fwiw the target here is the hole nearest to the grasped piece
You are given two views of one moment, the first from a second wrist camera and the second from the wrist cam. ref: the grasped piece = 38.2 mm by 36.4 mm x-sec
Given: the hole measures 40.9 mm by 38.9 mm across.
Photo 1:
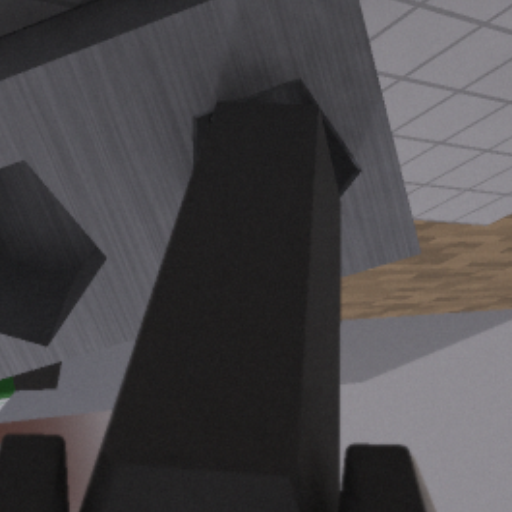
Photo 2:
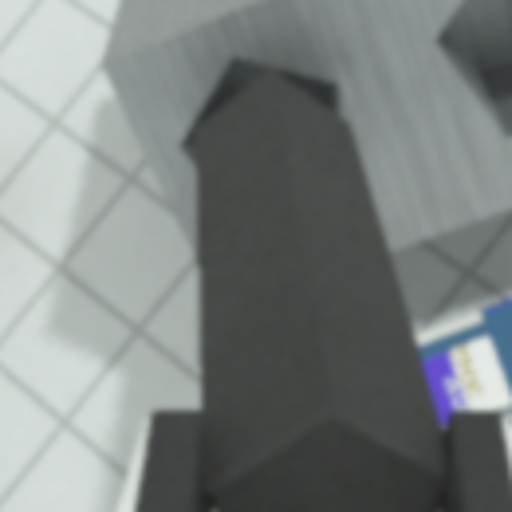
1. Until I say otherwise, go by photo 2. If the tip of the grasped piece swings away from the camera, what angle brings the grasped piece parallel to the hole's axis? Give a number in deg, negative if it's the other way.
-1

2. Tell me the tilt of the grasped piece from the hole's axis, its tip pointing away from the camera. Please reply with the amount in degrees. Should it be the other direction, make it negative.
1

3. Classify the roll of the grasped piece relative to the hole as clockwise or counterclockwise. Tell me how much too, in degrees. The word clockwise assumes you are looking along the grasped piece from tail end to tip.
clockwise, 21°

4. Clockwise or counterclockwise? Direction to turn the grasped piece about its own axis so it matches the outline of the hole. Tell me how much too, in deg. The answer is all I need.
counterclockwise, 21°

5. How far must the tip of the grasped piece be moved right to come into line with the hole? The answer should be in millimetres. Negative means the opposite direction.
-1.1

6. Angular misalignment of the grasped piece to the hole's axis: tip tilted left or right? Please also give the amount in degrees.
left, 3°

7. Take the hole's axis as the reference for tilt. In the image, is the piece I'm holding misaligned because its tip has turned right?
No
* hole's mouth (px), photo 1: (268, 170)
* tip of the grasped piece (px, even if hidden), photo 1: (263, 170)
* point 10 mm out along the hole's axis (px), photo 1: (268, 184)
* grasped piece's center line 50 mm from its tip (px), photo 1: (249, 254)
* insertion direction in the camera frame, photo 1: [0.08, -0.58, 0.81]
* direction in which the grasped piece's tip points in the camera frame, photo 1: [0.13, -0.59, 0.80]
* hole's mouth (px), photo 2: (268, 141)
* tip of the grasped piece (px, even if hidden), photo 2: (273, 148)
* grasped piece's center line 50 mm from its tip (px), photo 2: (286, 234)
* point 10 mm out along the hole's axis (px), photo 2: (268, 156)
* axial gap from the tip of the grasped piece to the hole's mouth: 2.6 mm
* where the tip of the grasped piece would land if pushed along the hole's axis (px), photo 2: (273, 144)
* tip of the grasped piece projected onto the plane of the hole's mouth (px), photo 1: (264, 167)

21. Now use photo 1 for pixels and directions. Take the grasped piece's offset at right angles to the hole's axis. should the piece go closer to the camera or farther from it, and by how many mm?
farther from the camera, 0.9 mm

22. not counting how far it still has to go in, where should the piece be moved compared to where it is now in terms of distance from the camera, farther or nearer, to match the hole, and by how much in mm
farther, 0.9 mm
